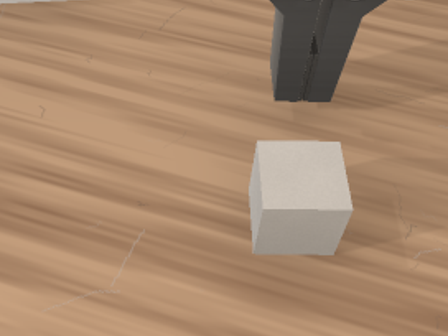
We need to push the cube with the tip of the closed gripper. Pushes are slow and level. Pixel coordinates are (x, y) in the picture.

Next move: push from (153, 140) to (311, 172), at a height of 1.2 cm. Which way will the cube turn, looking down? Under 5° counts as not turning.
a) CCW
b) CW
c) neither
b
